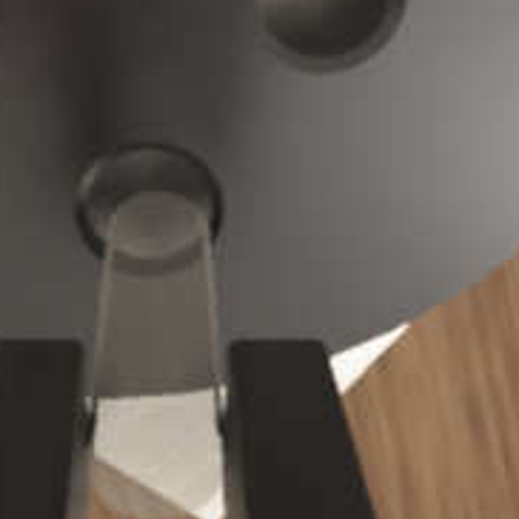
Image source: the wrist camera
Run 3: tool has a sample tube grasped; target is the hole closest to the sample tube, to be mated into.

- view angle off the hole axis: 26°
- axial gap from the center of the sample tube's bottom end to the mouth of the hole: 2.9 mm
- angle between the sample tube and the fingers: 4°
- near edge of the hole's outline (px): [149, 153]
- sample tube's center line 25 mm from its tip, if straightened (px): [158, 328]
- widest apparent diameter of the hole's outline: 126 px
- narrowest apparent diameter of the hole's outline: 113 px
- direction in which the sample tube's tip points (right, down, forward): [0.01, -0.40, 0.92]
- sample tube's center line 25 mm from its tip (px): [157, 329]
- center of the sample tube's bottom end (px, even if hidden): [158, 233]
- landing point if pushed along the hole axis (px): [158, 224]
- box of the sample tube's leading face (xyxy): [112, 192, 204, 273]

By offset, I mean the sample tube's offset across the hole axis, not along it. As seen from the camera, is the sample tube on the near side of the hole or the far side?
far
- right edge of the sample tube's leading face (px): [204, 233]

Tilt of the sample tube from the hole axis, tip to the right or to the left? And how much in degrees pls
0°
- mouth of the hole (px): [149, 211]
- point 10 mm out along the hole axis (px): [148, 243]
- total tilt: 0°
